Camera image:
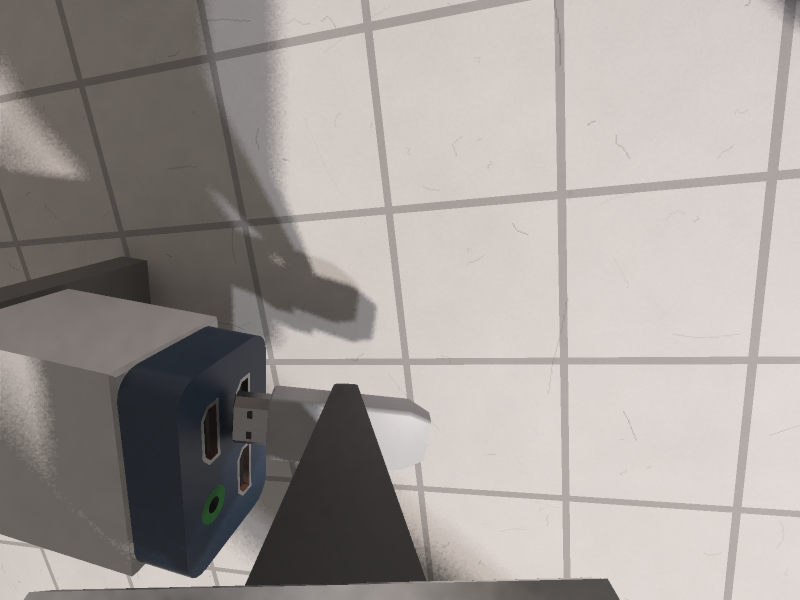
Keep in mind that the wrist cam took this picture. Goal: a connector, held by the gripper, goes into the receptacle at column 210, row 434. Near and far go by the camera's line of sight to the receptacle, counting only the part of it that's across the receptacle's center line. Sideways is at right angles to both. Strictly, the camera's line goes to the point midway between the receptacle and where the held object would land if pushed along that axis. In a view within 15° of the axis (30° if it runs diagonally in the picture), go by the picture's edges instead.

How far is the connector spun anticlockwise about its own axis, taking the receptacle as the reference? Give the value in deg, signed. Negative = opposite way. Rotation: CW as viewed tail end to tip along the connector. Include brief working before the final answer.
Across its tip, its midline runs from (233, 441) to (235, 395)
Matched to the receptacle, that would run from (233, 441) to (235, 395)
So it's rolled about 0°
So: 0
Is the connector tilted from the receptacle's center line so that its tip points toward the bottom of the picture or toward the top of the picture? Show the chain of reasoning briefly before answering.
Tip at (234, 418)
50 mm back along its center line: (424, 436)
If it were straight, that would be at (423, 462)
The difference has a component of 28.6 px toward the top of the picture
At about 4.1 px/mm, that's 28.6 / 4.1 = 7.0 mm
Its tail end leans asin(7.0 / 50) = 8° that way, so its tip points toward the bottom of the picture
So: Down
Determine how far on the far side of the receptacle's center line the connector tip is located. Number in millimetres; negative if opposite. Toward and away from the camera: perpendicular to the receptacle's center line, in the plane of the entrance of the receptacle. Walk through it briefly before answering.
Tip at (234, 418), receptacle at (210, 434)
Gap along the axis ≈ 1.5 mm
Pushed straight in, it lands at (229, 417)
Its miss has a component of 12.1 px further from the camera
Scale that way ≈ 1.98 px/mm
Offset = 12.1 / 1.98 = 6.1 mm
So: 6.1
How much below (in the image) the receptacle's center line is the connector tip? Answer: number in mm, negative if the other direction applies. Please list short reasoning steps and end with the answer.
Tip at (234, 418), receptacle at (210, 434)
Gap along the axis ≈ 1.5 mm
Pushed straight in, it lands at (229, 417)
Its miss has a component of 20.6 px toward the top of the picture
Scale that way ≈ 4.22 px/mm
Offset = 20.6 / 4.22 = 4.9 mm
So: -4.9
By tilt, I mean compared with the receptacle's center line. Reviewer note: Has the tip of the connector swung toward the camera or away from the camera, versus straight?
The tip has swung 16° toward the camera.
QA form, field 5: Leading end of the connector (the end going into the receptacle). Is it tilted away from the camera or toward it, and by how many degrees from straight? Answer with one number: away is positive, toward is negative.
-16°
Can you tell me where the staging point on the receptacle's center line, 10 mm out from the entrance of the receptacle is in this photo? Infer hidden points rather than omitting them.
(247, 443)
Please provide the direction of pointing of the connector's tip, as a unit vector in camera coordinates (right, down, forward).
[-0.99, -0.12, -0.11]
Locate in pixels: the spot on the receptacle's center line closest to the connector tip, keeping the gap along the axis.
(216, 435)
